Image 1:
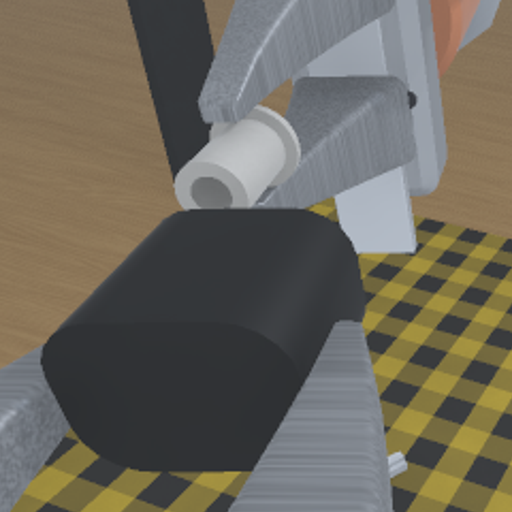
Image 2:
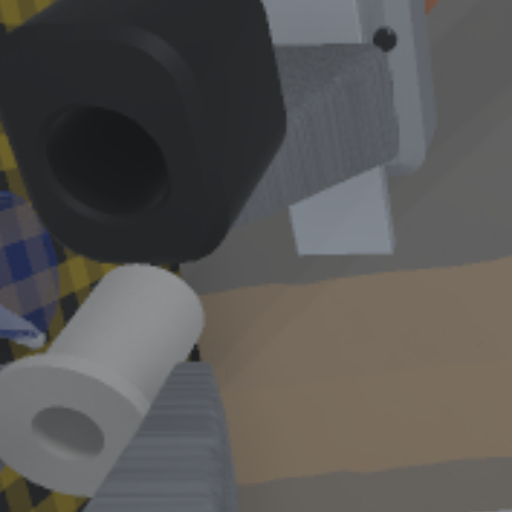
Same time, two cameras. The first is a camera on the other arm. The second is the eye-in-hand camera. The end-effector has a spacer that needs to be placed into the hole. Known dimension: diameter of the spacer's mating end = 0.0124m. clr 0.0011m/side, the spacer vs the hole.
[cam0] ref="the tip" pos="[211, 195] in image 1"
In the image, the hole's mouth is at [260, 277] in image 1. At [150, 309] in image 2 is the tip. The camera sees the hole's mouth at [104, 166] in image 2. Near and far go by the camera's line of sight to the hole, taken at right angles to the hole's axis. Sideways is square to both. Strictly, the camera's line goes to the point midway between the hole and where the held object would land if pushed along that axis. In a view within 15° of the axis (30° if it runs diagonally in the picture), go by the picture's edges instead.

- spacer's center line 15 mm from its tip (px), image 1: [243, 160]
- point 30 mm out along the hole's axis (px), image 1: [313, 195]
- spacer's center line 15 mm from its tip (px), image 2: [99, 387]
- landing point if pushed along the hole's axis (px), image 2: [190, 248]
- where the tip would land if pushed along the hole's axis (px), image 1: [174, 236]
